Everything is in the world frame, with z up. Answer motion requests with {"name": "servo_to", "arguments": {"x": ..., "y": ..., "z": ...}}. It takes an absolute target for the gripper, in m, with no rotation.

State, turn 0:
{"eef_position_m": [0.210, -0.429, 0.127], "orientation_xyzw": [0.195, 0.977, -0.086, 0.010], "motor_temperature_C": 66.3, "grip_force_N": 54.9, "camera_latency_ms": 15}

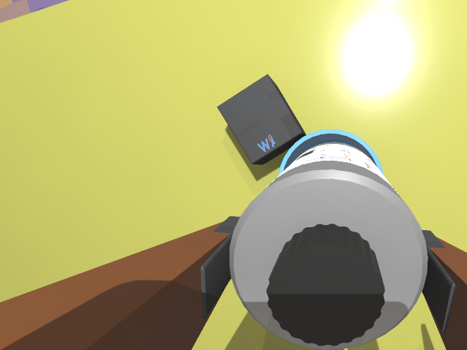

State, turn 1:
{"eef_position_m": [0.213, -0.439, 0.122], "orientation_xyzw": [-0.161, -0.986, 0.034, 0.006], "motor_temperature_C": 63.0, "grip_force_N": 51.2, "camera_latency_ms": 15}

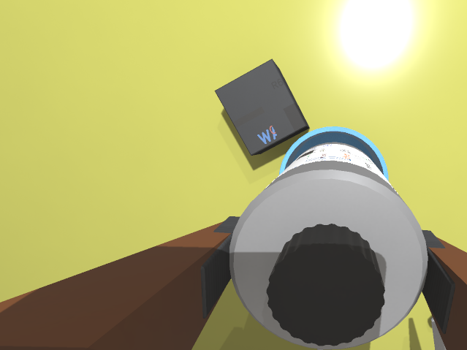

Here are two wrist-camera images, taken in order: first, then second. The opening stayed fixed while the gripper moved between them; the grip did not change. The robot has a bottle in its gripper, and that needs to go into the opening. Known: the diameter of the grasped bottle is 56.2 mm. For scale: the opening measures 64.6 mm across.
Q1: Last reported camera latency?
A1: 15 ms
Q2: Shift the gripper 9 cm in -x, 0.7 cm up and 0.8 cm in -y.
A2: {"name": "servo_to", "arguments": {"x": 0.123, "y": -0.447, "z": 0.129}}
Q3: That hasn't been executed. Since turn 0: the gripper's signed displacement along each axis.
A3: [0.003, -0.010, -0.005]
